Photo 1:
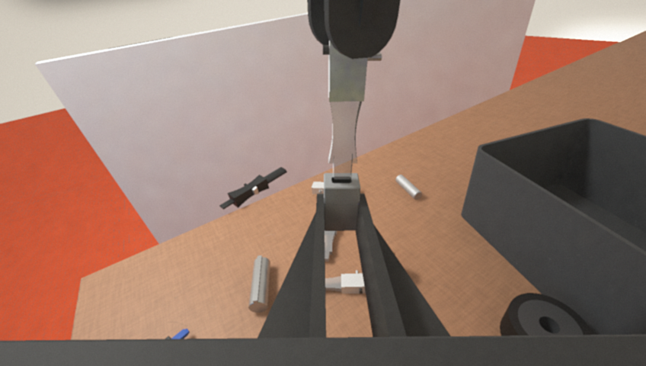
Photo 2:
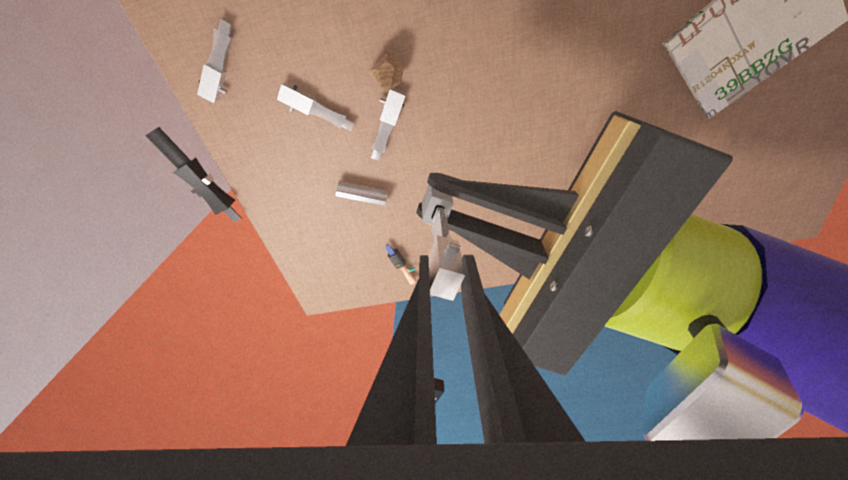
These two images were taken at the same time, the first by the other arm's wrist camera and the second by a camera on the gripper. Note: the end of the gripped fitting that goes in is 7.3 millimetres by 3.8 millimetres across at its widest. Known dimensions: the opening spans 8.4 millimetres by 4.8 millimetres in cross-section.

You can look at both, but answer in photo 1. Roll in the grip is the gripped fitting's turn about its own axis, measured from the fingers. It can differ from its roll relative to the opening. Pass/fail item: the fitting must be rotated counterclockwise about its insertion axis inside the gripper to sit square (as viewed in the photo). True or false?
True
